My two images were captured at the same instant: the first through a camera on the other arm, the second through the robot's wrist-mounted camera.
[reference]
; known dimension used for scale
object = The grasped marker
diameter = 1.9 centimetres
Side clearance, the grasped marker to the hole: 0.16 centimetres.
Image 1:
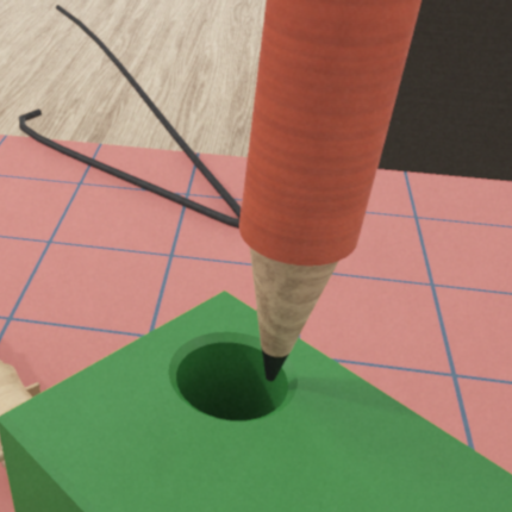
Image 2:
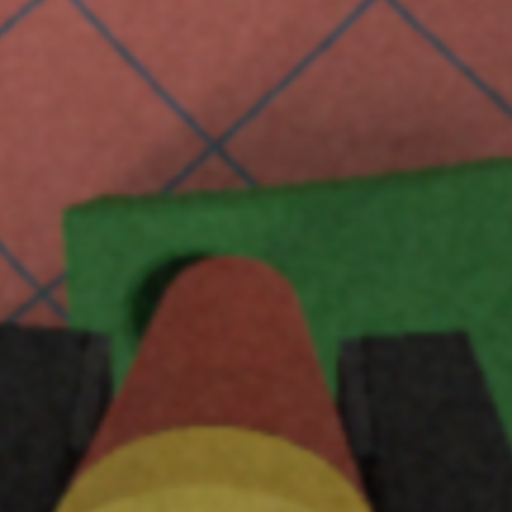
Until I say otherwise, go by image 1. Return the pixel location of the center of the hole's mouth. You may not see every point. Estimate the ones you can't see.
(232,373)

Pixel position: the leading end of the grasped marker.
(270,378)

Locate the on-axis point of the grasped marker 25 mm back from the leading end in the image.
(290,273)

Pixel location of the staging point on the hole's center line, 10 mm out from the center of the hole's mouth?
(238,335)

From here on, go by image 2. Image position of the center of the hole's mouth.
(199,318)

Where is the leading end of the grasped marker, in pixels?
(232,289)

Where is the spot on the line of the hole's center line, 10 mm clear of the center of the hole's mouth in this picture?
(197,327)

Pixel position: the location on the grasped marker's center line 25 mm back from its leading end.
(231,312)

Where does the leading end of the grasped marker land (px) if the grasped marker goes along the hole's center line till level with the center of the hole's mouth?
(232,289)

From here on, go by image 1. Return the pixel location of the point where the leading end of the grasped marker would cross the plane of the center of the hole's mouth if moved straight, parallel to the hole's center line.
(270,378)

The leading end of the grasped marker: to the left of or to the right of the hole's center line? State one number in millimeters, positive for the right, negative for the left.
7.3

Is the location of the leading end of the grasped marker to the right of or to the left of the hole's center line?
Right

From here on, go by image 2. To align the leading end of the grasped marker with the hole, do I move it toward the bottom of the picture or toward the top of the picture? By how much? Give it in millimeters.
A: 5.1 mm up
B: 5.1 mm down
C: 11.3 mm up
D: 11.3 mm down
B

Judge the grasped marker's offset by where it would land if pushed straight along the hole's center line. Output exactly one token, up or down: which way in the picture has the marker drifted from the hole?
up
